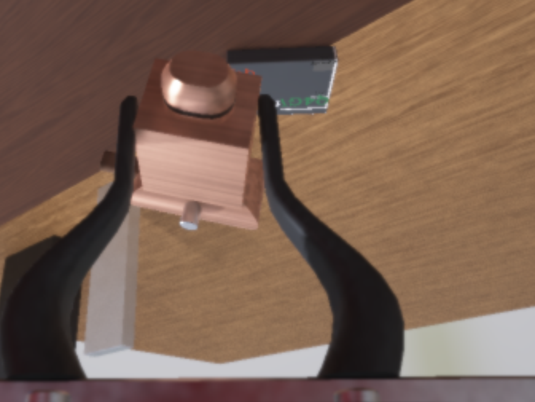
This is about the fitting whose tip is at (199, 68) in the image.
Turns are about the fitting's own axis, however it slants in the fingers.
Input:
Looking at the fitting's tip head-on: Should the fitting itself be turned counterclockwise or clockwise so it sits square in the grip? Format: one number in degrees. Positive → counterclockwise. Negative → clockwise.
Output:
13
